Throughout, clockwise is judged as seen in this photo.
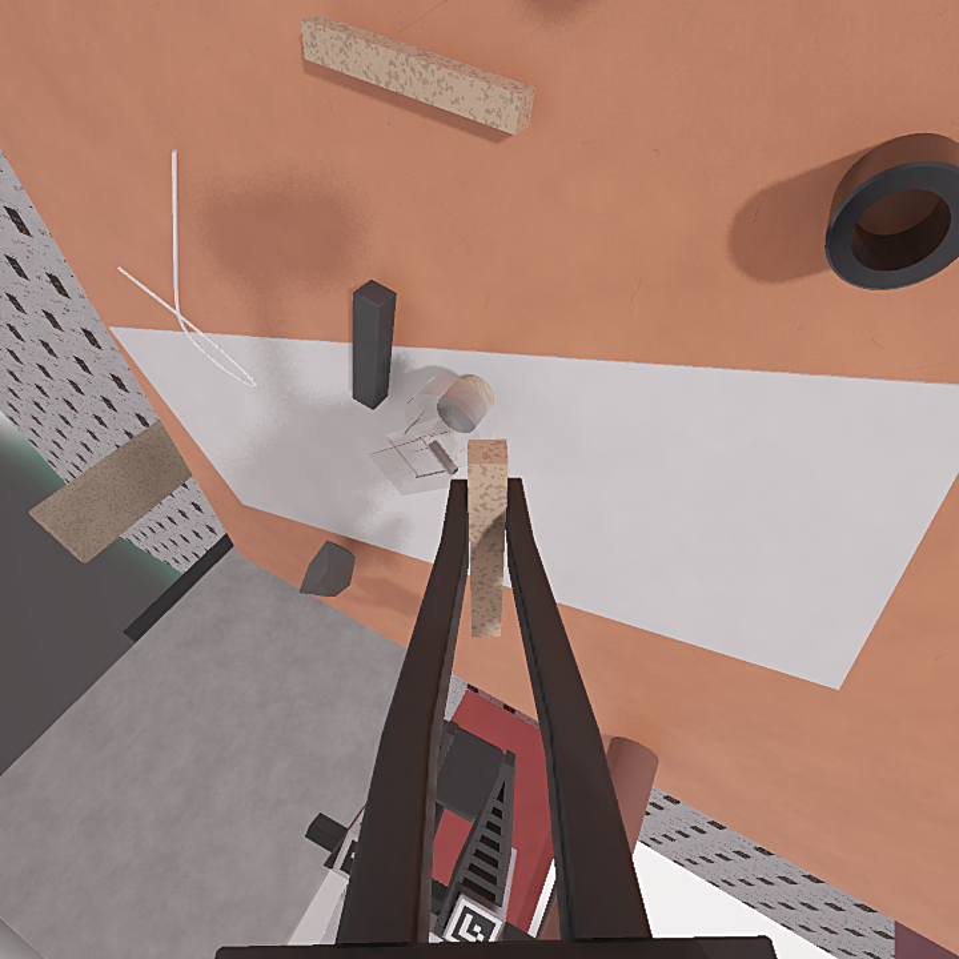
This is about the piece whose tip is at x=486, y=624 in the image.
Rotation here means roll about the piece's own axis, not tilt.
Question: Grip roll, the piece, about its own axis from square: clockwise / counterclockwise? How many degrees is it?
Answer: 0°
